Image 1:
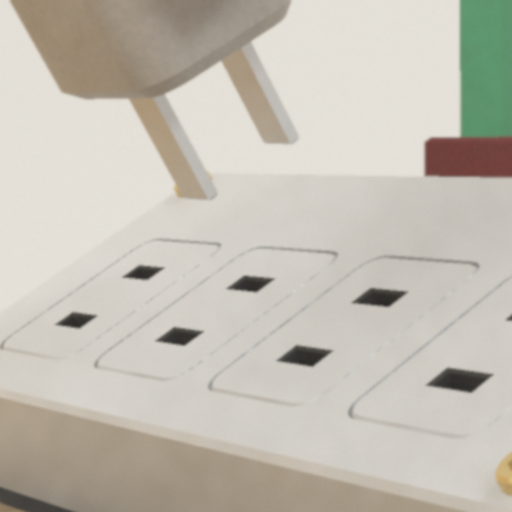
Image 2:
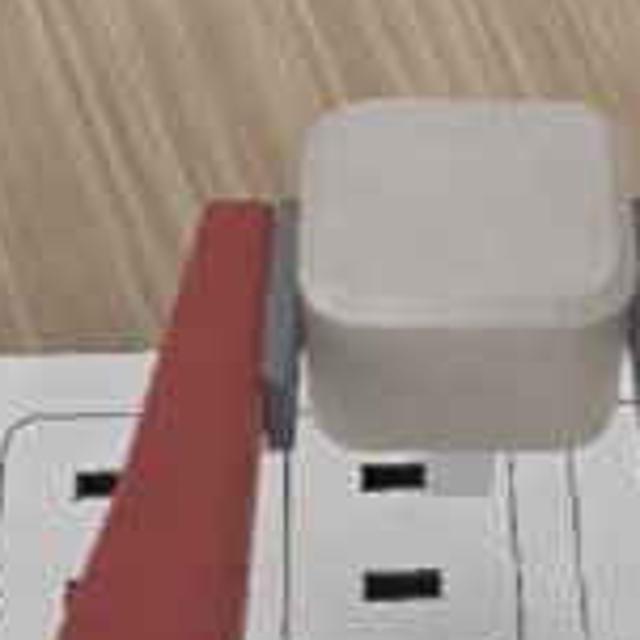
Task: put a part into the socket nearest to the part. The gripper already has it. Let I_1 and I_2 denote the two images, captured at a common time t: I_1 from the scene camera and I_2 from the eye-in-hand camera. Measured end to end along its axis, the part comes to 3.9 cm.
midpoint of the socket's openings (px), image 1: (342, 326)
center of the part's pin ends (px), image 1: (242, 169)
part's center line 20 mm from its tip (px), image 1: (162, 17)
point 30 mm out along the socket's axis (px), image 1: (227, 107)
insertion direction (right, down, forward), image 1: [0.40, 0.81, 0.43]
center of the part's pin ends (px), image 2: (457, 433)
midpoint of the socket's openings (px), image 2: (400, 530)
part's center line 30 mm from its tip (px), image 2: (464, 255)
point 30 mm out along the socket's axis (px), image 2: (399, 381)
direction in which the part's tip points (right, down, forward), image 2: [0.00, 0.62, 0.78]
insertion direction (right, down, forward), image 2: [0.00, 0.62, 0.78]
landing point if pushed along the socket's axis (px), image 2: (453, 535)
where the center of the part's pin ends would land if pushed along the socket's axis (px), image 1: (322, 319)

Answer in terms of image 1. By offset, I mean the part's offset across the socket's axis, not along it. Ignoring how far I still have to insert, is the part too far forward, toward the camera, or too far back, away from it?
It's too far back.

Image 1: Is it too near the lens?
No

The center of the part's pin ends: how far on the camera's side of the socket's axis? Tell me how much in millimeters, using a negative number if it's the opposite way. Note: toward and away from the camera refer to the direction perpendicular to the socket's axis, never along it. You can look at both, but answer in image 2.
0.5
